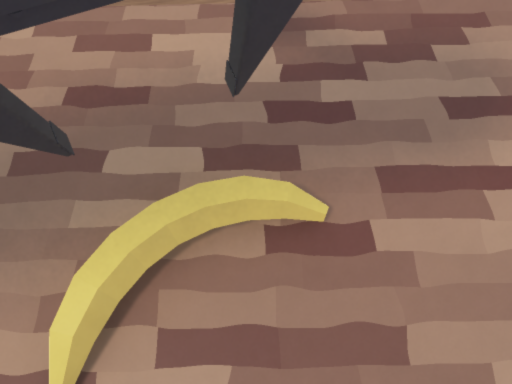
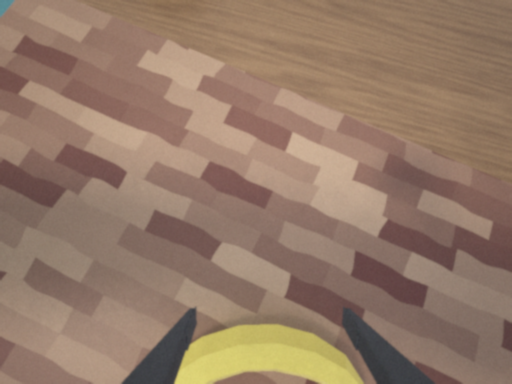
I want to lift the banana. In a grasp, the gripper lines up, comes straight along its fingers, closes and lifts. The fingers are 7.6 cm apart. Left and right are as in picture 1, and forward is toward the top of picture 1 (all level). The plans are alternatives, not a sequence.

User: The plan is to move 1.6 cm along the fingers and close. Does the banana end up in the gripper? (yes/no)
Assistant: no

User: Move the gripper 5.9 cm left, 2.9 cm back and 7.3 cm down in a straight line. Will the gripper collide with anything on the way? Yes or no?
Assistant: Yes
